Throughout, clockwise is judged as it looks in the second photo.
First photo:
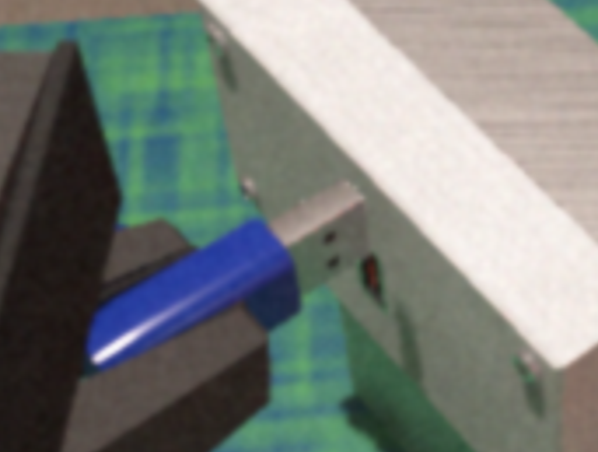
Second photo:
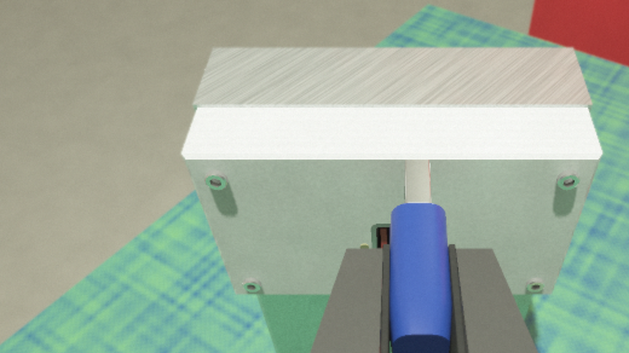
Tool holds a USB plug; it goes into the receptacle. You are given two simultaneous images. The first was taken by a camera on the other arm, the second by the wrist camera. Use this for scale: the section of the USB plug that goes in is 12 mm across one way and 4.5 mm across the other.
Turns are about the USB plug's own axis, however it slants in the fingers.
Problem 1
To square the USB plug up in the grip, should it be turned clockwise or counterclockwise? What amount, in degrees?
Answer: 0 deg
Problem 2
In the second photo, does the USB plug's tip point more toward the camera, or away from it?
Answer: Away
